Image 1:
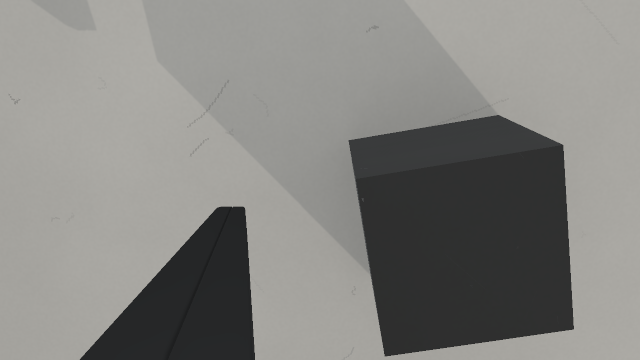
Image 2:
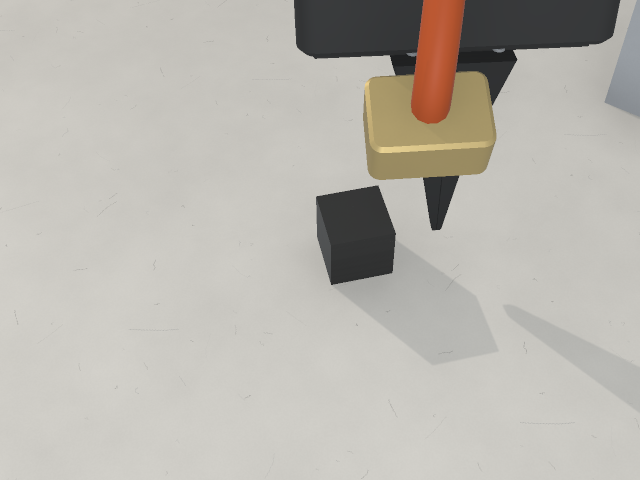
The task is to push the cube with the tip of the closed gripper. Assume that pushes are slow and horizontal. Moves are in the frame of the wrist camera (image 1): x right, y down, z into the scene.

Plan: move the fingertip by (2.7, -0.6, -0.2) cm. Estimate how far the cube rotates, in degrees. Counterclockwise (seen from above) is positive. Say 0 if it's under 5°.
-15

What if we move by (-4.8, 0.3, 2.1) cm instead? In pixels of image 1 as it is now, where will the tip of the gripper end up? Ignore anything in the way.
(20, 226)

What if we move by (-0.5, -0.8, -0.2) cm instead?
(202, 173)

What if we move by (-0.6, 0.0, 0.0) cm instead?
(195, 217)
